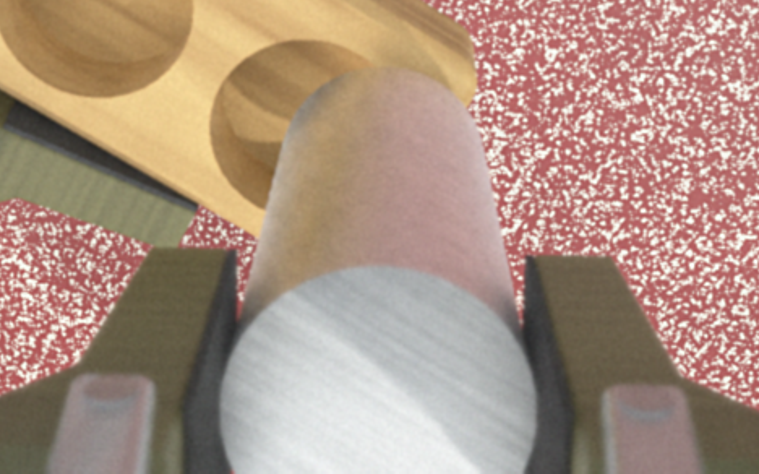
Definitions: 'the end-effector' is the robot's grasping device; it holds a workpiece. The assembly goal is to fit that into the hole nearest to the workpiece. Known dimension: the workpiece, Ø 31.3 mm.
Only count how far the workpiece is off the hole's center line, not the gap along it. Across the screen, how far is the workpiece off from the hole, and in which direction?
12 mm to the right

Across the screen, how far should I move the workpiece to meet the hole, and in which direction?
12 mm to the left

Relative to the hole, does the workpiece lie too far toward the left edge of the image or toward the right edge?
It lies too far toward the right edge.

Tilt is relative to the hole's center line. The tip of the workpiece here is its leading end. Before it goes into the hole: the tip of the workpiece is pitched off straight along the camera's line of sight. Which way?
Away from the lens
